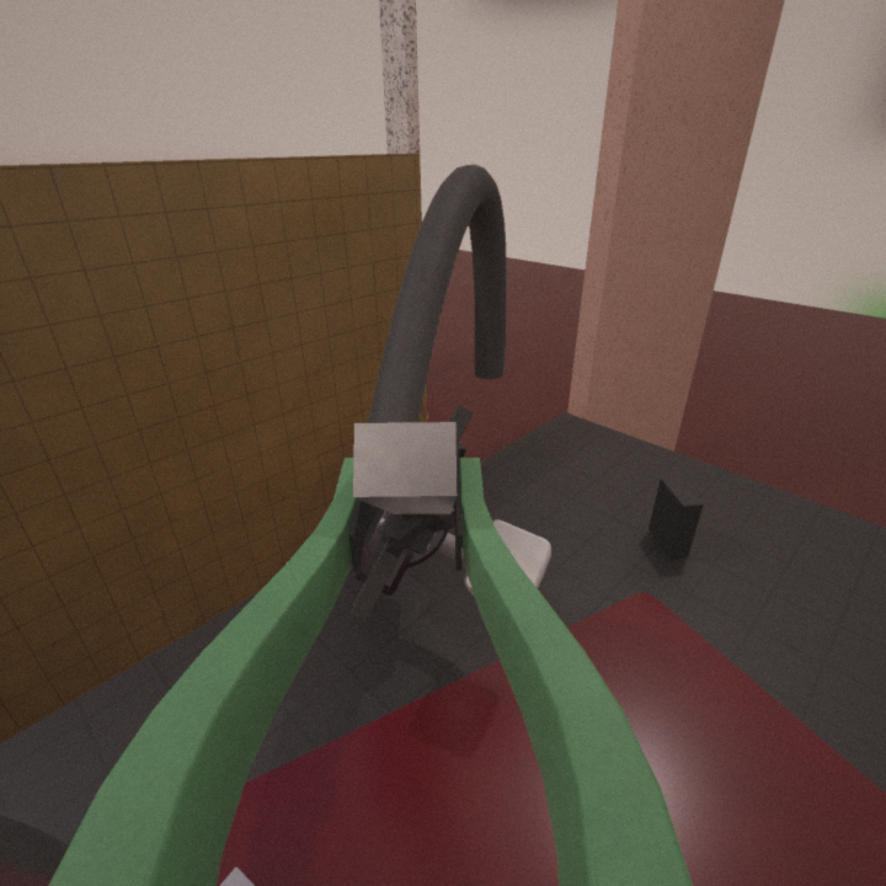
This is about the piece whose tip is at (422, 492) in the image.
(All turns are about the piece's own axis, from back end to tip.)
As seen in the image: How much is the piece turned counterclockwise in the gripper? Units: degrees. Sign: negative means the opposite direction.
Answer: 0.7

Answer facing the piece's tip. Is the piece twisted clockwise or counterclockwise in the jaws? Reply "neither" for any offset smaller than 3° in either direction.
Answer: neither
